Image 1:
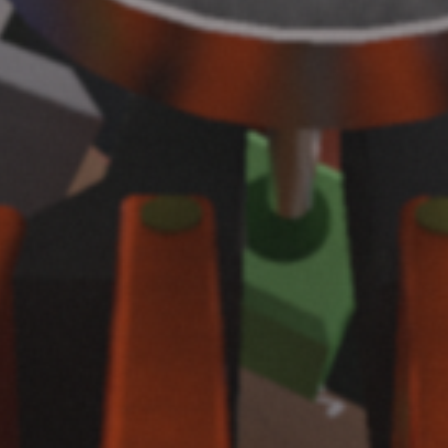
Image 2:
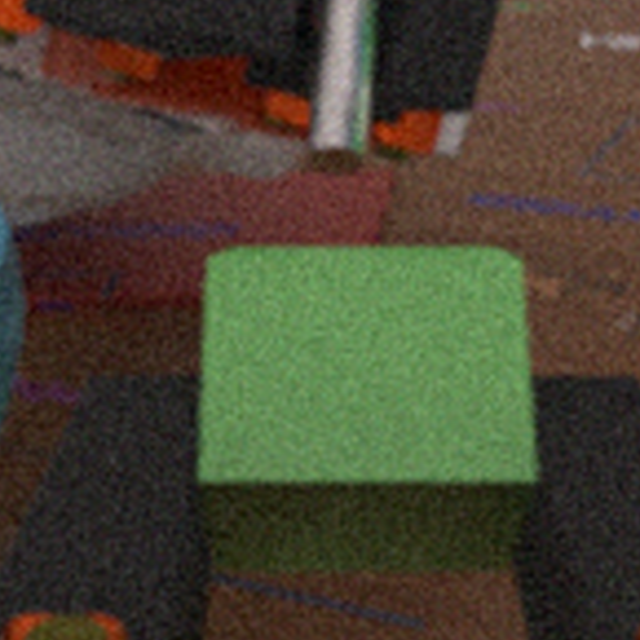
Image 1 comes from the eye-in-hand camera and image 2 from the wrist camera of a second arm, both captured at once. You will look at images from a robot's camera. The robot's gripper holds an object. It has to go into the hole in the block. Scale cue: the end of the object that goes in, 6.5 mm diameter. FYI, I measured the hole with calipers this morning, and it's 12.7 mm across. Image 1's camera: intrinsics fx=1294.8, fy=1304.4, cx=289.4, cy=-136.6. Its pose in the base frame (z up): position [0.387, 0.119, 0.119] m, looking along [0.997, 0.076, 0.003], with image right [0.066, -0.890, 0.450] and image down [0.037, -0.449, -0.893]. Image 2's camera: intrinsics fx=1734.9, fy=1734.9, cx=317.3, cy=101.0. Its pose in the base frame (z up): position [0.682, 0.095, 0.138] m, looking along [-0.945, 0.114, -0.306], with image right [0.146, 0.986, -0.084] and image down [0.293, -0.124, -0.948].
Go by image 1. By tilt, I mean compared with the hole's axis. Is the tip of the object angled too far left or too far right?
Too far right

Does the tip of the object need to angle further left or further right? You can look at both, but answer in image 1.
Further left

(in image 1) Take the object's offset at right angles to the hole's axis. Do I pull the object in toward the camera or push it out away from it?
Push it out away from the camera, 5.8 mm.

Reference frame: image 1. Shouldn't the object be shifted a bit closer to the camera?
No

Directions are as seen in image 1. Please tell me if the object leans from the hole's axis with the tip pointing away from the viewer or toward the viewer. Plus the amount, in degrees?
away, 1°
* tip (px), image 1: (290,197)
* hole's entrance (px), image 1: (282,216)
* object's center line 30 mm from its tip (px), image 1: (298,44)
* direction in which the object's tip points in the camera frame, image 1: [-0.02, 0.68, 0.73]
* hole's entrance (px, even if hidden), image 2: (362,292)
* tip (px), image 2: (336,161)
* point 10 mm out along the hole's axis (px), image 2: (360,185)
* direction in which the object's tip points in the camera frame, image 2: [-0.07, 0.84, -0.55]
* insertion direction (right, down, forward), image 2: [0.00, 0.85, -0.52]
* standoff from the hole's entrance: 15.4 mm
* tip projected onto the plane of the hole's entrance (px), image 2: (337,320)
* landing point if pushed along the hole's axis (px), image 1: (278,259)

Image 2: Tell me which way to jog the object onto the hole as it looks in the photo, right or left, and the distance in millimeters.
Right, 2.1 millimeters

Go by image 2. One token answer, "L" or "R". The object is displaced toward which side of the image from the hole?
L
